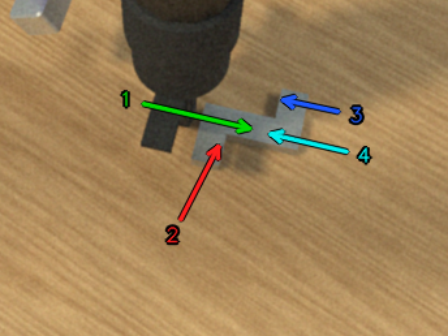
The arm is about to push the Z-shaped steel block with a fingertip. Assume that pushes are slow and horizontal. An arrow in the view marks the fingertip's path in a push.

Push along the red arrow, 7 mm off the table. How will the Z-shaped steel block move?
It slides, and turns clockwise by about 10° (seen from above).
